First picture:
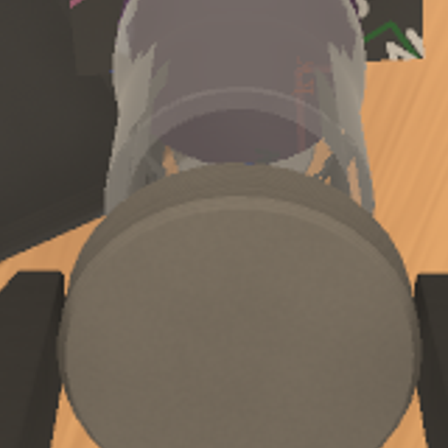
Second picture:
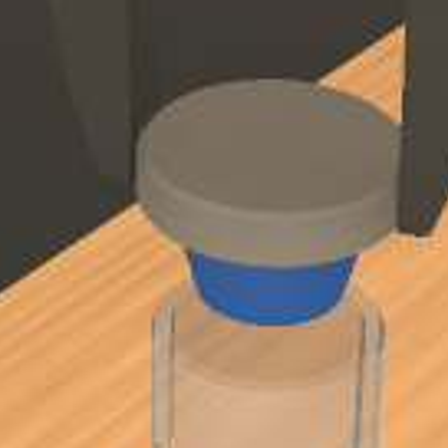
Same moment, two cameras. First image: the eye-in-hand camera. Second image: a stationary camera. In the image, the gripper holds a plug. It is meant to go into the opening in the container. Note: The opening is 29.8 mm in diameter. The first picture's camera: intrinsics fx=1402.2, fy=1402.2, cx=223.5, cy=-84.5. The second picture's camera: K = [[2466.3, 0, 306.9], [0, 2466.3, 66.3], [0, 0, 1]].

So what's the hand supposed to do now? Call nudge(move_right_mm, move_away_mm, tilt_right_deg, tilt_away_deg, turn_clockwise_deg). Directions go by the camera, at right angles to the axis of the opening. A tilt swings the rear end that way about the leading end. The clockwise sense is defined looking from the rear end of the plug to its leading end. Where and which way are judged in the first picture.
nudge(0.0, 0.0, 0, 0, 0)
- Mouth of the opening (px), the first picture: (239,211)
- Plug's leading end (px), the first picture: (239,240)
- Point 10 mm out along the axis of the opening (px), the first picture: (239,252)
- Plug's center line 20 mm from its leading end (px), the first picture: (239,336)
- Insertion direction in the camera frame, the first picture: [0.01, -0.32, 0.95]
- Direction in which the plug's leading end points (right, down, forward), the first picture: [0.01, -0.32, 0.95]
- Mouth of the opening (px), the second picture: (268,323)
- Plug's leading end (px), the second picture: (269,284)
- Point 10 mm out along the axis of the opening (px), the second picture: (270,268)
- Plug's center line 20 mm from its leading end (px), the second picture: (274,170)
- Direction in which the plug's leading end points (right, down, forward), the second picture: [-0.04, 0.88, 0.48]
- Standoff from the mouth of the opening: 7.2 mm
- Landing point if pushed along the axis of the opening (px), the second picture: (268,323)
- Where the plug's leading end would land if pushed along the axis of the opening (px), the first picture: (239,210)
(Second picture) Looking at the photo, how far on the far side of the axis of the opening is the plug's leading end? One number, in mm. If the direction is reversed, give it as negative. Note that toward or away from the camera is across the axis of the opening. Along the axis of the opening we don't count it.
0.0
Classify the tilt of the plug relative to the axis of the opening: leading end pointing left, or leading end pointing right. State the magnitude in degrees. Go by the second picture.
0 degrees
